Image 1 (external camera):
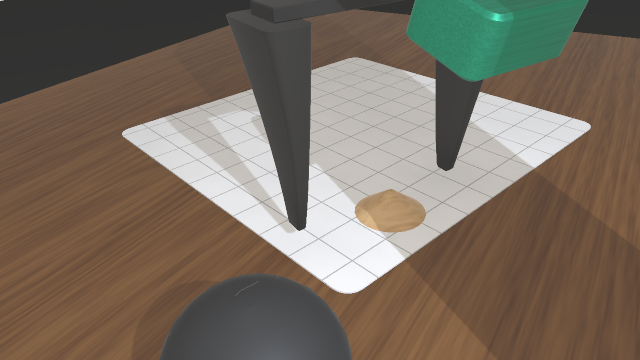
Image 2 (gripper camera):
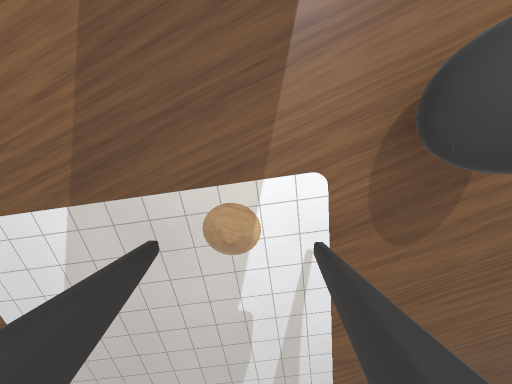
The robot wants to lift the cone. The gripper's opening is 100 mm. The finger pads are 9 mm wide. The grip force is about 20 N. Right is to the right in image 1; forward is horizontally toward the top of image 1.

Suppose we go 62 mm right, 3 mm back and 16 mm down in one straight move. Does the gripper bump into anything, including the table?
Yes
